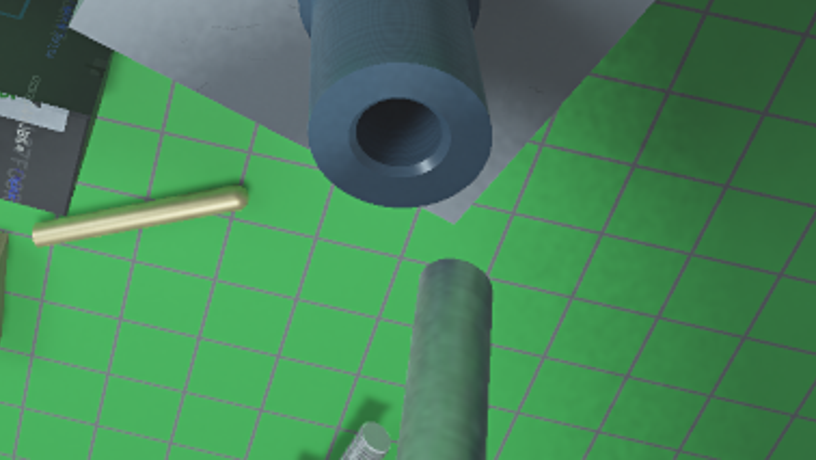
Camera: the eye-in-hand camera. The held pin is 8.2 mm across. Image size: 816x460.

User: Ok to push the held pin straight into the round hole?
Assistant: Not yet. Tilt the held pin's back end 8° to the right and 5° further from the camera, pivoting on its tip. Move the held pin 4.7 mm to the left and 12.9 mm nearer to the camera. Then guide it straight in.
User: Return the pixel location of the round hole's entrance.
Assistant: (399,137)
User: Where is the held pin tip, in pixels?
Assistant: (456,281)
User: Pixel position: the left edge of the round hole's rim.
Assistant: (356,140)
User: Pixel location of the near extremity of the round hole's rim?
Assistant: (395,103)
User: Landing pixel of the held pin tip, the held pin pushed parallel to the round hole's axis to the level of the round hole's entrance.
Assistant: (448,220)
